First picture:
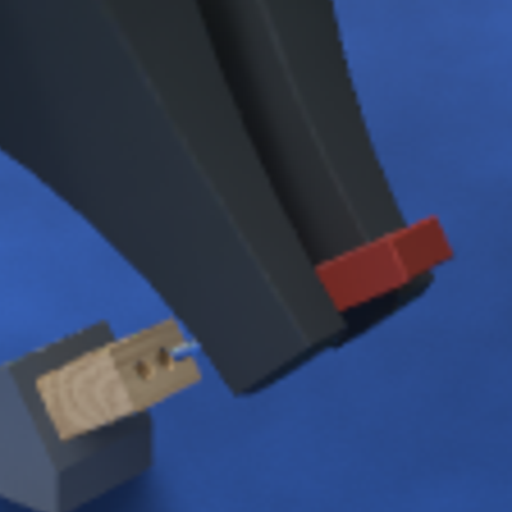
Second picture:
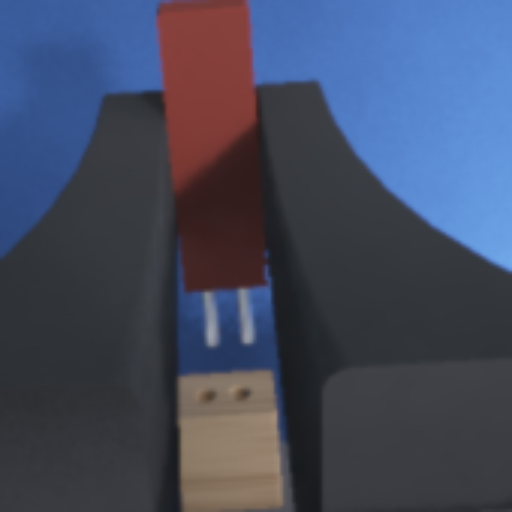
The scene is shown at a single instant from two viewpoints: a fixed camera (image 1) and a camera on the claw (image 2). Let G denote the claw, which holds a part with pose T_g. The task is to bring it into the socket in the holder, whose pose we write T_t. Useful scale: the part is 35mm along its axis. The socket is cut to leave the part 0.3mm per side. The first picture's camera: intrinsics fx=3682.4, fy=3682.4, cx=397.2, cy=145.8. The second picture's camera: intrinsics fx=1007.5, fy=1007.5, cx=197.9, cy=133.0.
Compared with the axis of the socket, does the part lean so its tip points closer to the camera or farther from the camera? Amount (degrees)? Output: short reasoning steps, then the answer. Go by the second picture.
If it were straight, the part would be seen about 57° from end-on
It's seen about 56° from end-on
Its tail end leans 57 - 56 = 1° closer to the camera, so its tip points farther from the camera
So: 1° farther
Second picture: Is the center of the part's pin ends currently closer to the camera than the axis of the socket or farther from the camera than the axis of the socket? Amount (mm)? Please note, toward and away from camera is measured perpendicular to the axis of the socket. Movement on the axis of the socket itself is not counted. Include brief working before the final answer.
The second picture: tip at (230, 340), socket at (222, 394)
The first picture: tip at (187, 349), socket at (155, 364)
Let g be the gap along the axis, d the offset away from the second picture's camera, and s the offset to the right in the second picture
s ≈ 1.3 mm
In the second picture it looks 5.1 mm out along the axis: 0.81 g + 0.59 d = 5.1
In the first picture it looks -0.1 mm across the axis (down is positive): 1.0 d + 0.08 s = -0.1
Solving: g = 6.4 mm, d = -0.2 mm
So: 0.2 mm closer
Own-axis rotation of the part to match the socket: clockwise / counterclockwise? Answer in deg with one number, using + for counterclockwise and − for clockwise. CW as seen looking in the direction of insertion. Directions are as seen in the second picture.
-1
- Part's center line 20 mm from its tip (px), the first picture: (319, 292)
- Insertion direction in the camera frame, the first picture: [-0.69, 0.31, 0.65]
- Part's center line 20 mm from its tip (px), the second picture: (215, 158)
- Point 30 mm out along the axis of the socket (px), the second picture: (198, 122)
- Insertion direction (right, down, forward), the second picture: [0.08, 0.93, 0.37]
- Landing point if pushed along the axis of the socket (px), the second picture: (234, 394)
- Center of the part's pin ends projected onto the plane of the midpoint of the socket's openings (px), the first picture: (146, 366)
